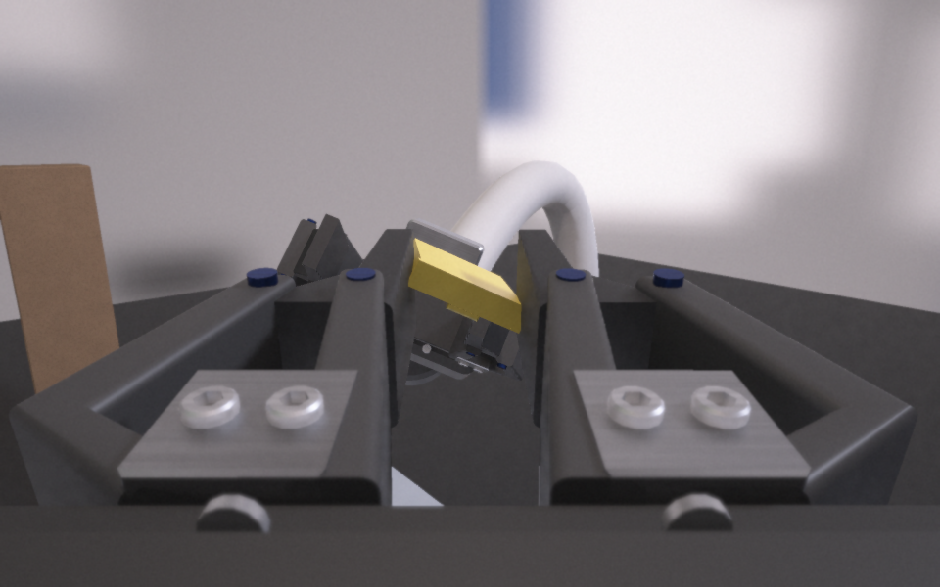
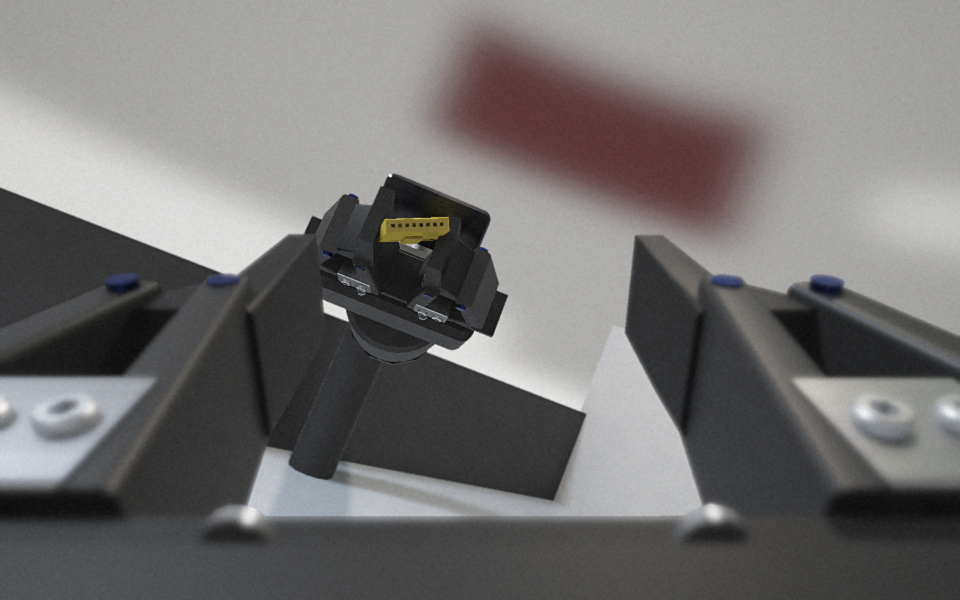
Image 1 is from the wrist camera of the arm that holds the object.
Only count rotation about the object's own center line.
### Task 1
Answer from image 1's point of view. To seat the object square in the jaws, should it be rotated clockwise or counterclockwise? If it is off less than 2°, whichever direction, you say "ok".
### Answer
Counterclockwise
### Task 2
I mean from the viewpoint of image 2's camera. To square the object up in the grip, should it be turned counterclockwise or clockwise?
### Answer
Clockwise
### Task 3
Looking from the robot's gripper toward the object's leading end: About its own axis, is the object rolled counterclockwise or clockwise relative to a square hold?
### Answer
Clockwise
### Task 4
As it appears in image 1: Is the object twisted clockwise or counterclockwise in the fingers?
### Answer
Clockwise
